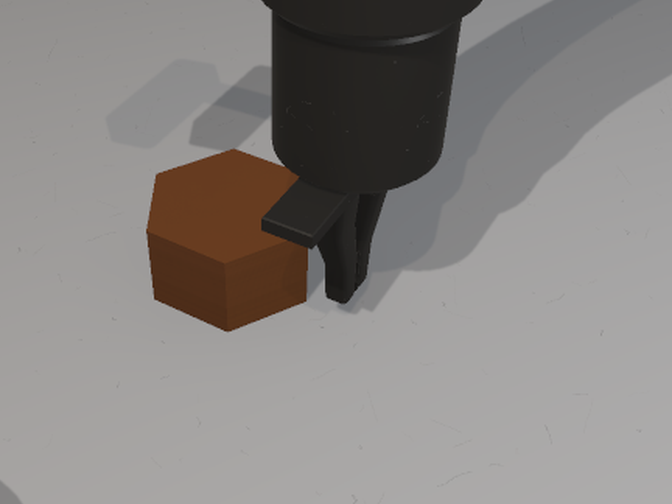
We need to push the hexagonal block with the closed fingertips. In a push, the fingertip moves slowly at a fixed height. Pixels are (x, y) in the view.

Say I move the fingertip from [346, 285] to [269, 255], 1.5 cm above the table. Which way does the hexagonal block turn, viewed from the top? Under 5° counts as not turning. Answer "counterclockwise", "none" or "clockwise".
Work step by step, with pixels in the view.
In the view, it goes mostly left.
The center of mass is at [230, 237]. Projected to the push's height, it's at [231, 243].
The push's line passes through the center of mass.
Pushing left, through the center of mass, slides it with almost no turn.
Answer: none
